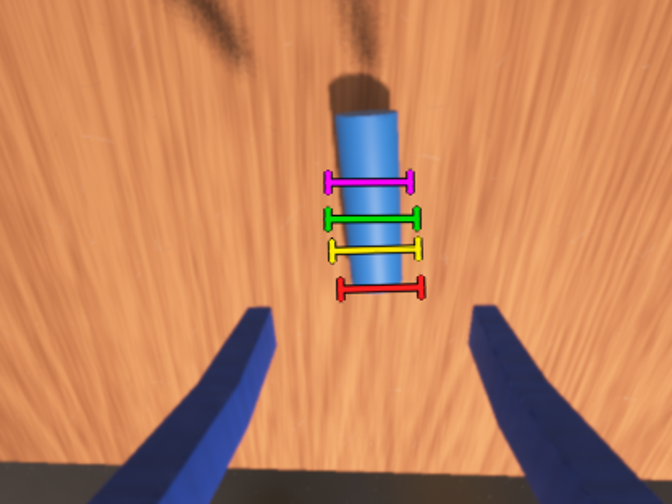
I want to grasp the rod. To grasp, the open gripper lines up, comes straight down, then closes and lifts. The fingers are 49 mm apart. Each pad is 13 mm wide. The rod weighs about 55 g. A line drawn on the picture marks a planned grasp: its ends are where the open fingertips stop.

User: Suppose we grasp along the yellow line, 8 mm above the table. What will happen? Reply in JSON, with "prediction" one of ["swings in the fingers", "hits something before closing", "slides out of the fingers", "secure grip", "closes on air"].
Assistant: {"prediction": "secure grip"}
